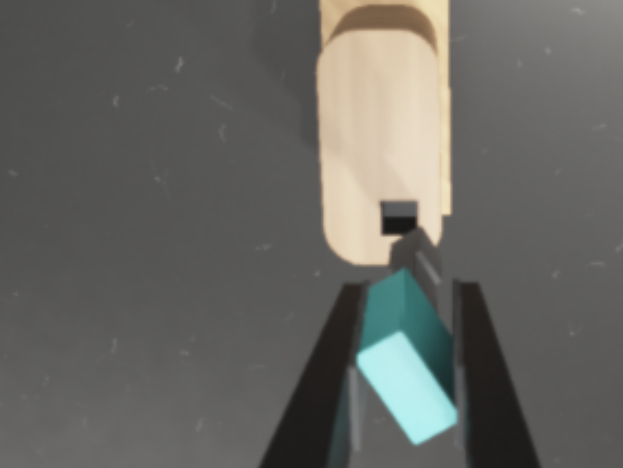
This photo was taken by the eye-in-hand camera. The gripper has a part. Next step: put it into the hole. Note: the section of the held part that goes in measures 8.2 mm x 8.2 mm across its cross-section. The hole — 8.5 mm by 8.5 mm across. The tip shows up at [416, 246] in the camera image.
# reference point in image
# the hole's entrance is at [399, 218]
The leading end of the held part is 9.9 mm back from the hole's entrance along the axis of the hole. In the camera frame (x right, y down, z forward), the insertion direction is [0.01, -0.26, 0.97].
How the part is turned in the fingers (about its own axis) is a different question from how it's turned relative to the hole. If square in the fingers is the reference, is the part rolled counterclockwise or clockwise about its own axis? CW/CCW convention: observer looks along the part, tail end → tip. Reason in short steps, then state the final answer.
Across its tip, its midline runs from [403, 253] to [428, 239]
Square in the fingers, that would run from [401, 246] to [430, 246]
So it's rolled about 31° counterclockwise
Final answer: Counterclockwise
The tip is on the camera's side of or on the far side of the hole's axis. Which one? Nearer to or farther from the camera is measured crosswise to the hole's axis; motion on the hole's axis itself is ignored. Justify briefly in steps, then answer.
Tip at [416, 246], hole at [399, 218]
Gap along the axis ≈ 9.9 mm
Pushed straight in, it lands at [416, 229]
Its miss has a component of 10.8 px away from the camera
Scale that way ≈ 4.01 px/mm
Offset = 10.8 / 4.01 = 2.7 mm
Final answer: Far side
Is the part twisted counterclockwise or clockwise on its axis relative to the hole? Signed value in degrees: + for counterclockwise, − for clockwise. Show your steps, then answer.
Across its tip, its midline runs from [403, 253] to [428, 239]
Matched to the hole, that would run from [401, 246] to [430, 246]
So it's rolled about 31° counterclockwise
Final answer: 31
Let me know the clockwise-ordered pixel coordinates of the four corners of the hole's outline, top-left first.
[380, 201], [417, 200], [417, 235], [381, 235]
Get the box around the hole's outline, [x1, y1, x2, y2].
[380, 200, 417, 235]
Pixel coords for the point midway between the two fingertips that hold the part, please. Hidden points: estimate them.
[412, 314]
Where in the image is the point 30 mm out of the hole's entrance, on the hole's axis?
[395, 271]
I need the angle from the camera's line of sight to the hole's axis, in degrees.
21°
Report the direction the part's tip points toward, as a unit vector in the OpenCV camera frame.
[0.02, -0.26, 0.97]
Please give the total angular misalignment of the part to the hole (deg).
1°
